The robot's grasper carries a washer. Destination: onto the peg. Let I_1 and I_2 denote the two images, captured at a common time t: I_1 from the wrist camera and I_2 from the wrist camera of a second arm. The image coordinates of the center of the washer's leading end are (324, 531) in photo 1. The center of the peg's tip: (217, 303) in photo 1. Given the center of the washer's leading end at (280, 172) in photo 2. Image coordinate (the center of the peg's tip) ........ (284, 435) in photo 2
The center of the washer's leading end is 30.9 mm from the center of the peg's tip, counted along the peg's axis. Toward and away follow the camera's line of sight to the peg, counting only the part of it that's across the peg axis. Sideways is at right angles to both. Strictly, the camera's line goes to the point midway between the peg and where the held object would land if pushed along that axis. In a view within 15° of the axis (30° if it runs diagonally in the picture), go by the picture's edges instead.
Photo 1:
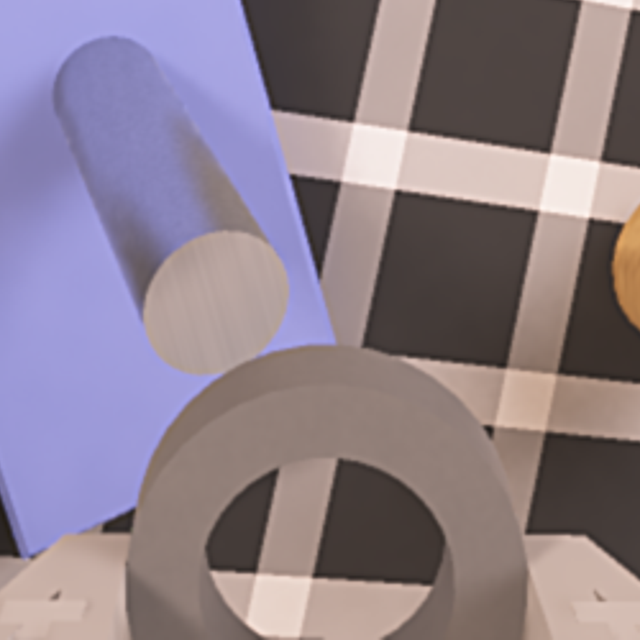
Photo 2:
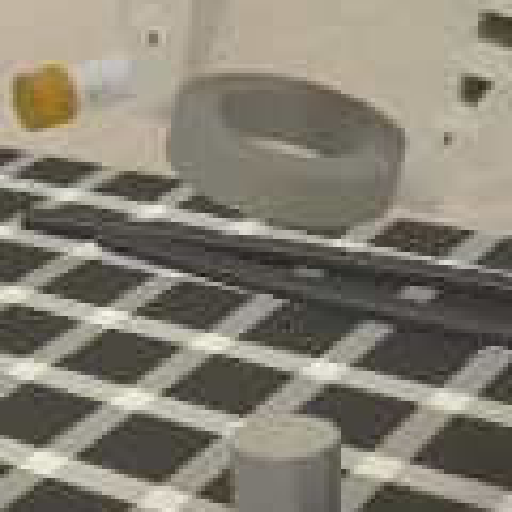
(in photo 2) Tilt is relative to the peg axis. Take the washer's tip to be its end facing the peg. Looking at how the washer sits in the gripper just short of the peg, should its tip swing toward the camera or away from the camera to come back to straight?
Its tip should swing 11° toward the camera.
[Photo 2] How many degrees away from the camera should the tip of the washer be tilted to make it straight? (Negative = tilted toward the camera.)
-11°
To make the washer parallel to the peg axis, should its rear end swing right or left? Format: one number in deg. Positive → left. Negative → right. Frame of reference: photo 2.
15
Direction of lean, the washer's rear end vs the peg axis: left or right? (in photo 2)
Right
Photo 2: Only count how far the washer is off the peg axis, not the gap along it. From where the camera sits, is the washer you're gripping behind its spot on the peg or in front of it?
In front
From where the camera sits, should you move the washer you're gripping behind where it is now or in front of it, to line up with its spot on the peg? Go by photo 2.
Behind
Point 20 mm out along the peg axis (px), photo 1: (287, 440)
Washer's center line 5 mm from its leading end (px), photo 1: (326, 578)
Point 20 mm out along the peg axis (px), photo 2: (277, 269)
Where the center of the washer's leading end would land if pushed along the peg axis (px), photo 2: (290, 438)
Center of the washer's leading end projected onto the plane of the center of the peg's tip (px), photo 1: (207, 298)
